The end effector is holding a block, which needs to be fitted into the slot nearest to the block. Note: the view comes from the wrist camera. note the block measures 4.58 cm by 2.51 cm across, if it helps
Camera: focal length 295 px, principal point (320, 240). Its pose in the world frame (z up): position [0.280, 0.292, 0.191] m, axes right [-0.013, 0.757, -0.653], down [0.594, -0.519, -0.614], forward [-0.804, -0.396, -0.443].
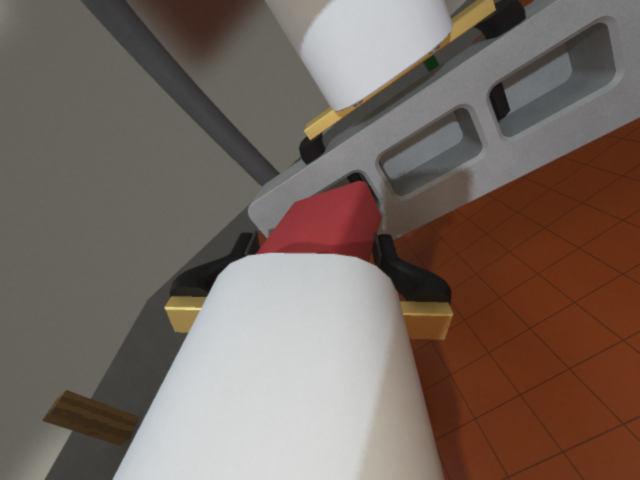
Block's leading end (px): (335, 211)
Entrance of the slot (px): (335, 211)
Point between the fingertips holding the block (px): (315, 240)
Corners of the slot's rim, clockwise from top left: (288, 213), (359, 170), (383, 208), (314, 246)
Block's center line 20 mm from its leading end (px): (323, 233)
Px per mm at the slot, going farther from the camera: 1.6
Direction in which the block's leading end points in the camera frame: [0.31, -0.61, 0.73]
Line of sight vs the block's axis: 36.8°
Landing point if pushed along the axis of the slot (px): (335, 205)
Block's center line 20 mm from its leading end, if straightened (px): (333, 229)
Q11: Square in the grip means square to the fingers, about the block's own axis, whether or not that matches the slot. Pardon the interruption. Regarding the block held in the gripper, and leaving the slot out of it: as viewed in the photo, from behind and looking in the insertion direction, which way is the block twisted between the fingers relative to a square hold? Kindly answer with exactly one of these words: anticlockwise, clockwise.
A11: anticlockwise
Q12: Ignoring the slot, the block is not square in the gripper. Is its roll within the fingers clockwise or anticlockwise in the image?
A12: Anticlockwise
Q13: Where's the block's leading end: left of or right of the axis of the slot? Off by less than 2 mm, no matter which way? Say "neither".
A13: neither
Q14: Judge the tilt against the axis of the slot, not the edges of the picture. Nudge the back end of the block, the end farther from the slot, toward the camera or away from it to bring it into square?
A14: Toward the camera
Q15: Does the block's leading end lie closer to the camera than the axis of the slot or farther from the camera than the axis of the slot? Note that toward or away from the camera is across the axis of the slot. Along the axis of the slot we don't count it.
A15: Closer
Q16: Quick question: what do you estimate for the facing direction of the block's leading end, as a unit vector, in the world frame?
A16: [-0.95, 0.26, -0.16]
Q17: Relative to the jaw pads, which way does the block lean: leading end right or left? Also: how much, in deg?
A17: 15.8° right
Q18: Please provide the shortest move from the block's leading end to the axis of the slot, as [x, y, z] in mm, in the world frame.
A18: [0.3, -2.0, -2.5]
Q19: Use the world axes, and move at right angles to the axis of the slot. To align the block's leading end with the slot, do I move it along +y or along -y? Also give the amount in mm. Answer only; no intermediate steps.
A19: 2.0 mm -y
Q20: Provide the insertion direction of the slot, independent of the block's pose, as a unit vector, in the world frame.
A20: [-0.99, -0.02, -0.12]
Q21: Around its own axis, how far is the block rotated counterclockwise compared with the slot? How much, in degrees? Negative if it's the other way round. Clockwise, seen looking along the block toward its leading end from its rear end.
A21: -7.6
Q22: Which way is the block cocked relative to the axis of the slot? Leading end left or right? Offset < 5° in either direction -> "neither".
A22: Right
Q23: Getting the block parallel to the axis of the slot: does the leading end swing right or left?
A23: Left
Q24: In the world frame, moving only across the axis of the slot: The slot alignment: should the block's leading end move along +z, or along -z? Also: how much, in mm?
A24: 2.5 mm -z
